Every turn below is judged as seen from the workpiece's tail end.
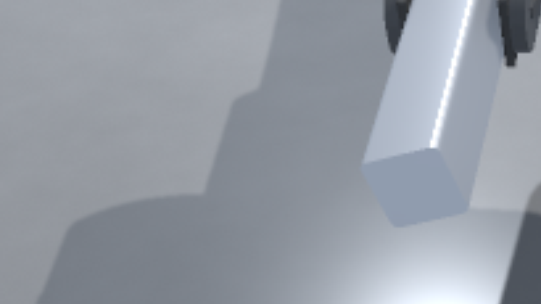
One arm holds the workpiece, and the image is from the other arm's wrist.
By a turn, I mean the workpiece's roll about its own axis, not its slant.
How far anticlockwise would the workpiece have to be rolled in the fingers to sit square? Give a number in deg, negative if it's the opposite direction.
+16
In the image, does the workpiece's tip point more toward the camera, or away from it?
Toward
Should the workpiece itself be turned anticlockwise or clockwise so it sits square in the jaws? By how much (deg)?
16° anticlockwise
